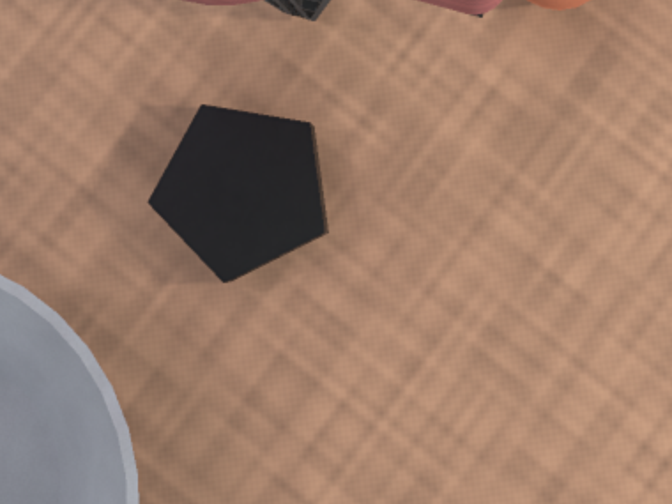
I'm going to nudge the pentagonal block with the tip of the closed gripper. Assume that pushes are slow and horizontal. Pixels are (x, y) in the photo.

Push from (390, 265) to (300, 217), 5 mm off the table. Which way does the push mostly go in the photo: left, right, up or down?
left

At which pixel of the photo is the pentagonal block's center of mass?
(244, 189)

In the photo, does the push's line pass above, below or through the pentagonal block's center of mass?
Through it

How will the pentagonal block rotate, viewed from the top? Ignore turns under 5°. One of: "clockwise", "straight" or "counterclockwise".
straight
